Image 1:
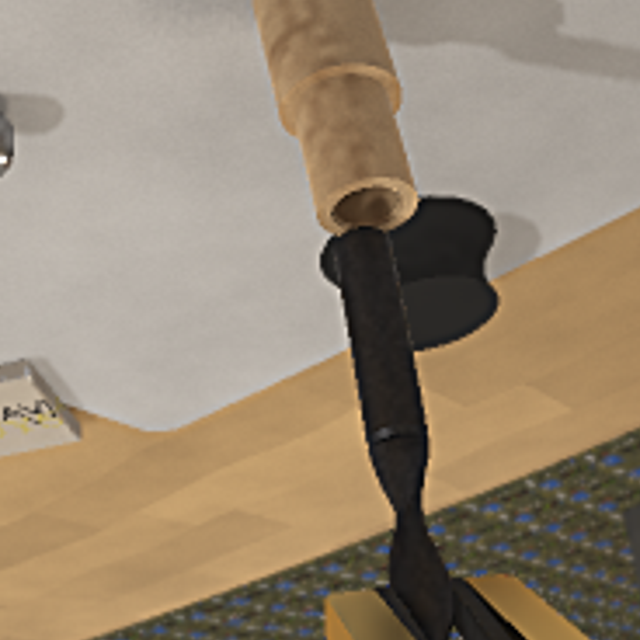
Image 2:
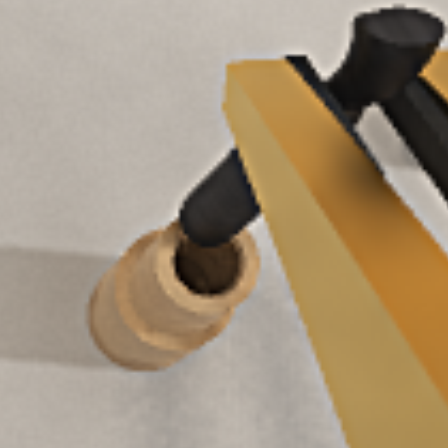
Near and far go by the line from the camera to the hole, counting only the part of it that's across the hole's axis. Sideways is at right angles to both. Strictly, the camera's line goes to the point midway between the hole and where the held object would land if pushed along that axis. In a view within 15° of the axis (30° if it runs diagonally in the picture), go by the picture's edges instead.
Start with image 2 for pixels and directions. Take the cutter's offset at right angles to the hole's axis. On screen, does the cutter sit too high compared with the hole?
Yes
